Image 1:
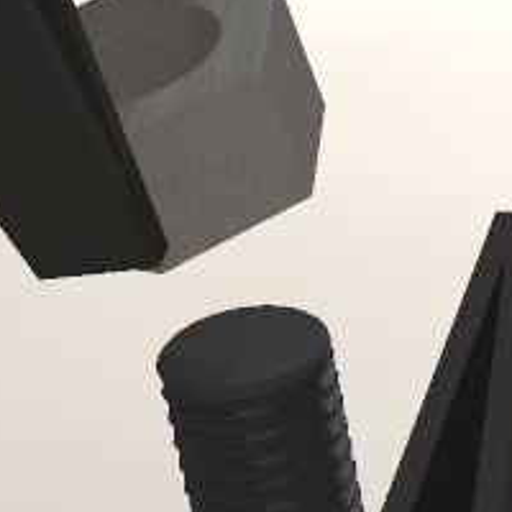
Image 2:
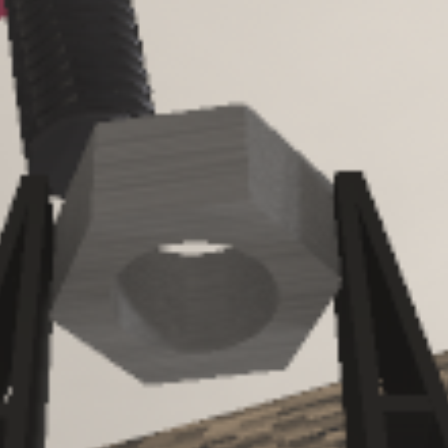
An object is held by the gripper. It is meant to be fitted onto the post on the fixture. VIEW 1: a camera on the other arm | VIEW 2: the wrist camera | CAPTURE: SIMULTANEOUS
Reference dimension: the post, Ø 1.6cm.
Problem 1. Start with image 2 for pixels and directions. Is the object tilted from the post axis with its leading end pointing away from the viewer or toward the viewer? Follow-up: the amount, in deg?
Away, 7 degrees
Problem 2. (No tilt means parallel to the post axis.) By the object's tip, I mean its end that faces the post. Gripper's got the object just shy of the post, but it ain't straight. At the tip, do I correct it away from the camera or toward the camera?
Toward
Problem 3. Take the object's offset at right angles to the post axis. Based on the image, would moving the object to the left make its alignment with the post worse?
No
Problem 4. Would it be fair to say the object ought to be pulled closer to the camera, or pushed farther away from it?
pushed
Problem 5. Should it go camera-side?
No.
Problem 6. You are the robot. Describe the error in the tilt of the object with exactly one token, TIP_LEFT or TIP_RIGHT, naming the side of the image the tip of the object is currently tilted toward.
TIP_RIGHT
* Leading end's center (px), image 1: [183, 180]
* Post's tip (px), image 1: [242, 345]
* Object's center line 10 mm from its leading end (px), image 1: [143, 88]
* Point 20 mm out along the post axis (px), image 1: [199, 143]
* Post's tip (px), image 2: [94, 162]
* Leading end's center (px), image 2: [192, 200]
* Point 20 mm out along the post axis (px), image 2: [119, 308]
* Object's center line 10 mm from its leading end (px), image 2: [193, 272]
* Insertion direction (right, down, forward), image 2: [-0.16, -0.79, 0.58]
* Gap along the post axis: 1.2 cm
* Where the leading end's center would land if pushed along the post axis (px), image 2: [174, 115]
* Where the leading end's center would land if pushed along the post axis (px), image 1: [208, 295]
